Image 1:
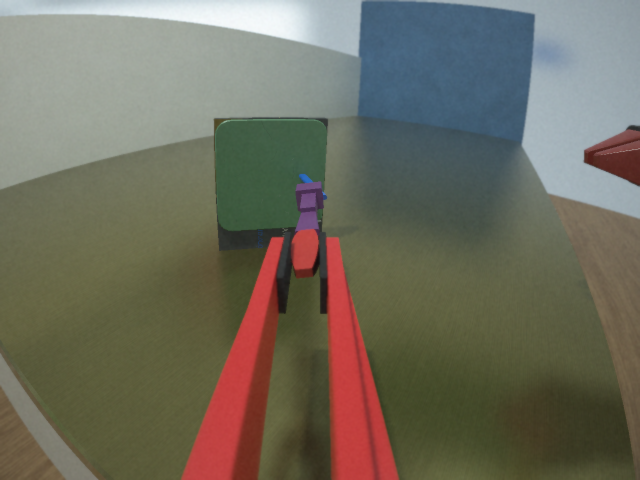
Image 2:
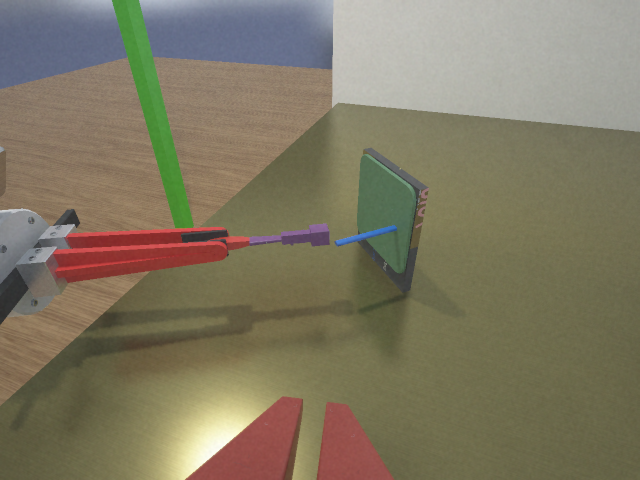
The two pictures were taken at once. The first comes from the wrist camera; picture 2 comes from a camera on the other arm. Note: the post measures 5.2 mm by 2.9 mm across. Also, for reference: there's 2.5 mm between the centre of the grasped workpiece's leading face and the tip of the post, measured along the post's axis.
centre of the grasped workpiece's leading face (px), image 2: [328, 233]
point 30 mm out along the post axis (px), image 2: [296, 254]
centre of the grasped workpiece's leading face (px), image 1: [310, 192]
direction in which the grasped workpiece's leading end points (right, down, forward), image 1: [0.00, -0.42, 0.91]
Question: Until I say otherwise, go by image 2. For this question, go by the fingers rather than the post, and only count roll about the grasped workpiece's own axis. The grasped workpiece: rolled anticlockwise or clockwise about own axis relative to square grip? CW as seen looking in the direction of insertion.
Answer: anticlockwise
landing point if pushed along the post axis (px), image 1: [309, 191]
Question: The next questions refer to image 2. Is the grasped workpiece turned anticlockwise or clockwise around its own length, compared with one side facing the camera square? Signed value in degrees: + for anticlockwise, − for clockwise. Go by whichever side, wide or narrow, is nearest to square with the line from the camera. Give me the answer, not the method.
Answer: -26
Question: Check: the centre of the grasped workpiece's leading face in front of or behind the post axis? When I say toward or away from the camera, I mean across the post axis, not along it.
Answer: behind
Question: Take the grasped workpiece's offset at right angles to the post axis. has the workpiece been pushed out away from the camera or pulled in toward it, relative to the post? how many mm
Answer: pushed out away from the camera, 3.9 mm
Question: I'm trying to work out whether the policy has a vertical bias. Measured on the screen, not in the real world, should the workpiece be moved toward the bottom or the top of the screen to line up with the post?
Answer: Bottom
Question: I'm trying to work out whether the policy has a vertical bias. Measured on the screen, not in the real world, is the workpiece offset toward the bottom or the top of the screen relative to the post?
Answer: Top
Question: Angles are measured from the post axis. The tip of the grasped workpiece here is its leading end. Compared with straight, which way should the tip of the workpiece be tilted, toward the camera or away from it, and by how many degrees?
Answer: Away from the camera, 13°
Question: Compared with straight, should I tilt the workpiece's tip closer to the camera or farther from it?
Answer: Farther from the camera.
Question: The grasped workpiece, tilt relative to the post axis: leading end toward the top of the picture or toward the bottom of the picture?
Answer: down
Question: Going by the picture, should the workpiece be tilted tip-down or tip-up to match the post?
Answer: tip-up
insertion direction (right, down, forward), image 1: [-0.27, -0.40, 0.87]
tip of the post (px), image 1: [322, 197]
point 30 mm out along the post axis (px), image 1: [340, 216]
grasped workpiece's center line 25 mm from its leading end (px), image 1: [309, 207]
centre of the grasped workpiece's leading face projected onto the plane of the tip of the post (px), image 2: [331, 233]
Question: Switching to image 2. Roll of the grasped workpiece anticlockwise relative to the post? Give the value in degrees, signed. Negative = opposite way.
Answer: 9
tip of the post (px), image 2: [336, 243]
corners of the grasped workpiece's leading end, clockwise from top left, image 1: [296, 184], [321, 181], [323, 200], [299, 203]
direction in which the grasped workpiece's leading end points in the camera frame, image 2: [0.99, -0.10, 0.10]
